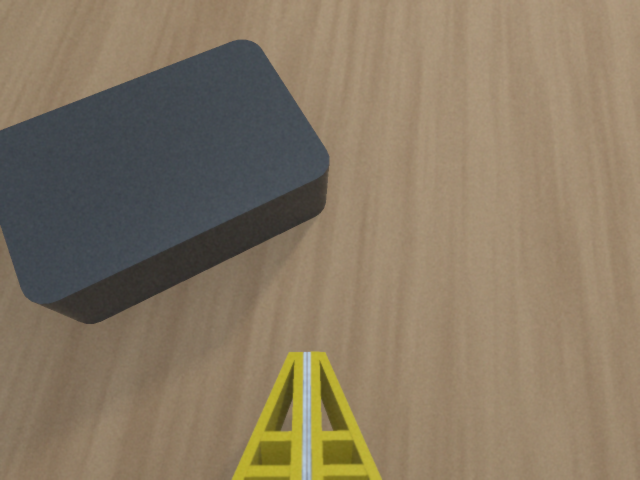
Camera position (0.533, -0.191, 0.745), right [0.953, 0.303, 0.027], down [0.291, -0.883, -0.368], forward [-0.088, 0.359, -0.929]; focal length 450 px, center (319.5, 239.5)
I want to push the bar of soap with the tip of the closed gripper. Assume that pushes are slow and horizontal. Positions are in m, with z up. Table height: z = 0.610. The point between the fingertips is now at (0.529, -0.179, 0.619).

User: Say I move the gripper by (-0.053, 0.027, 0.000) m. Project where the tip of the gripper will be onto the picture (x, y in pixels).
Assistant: (166, 223)

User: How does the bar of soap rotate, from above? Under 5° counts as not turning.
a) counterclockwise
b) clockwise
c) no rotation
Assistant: b
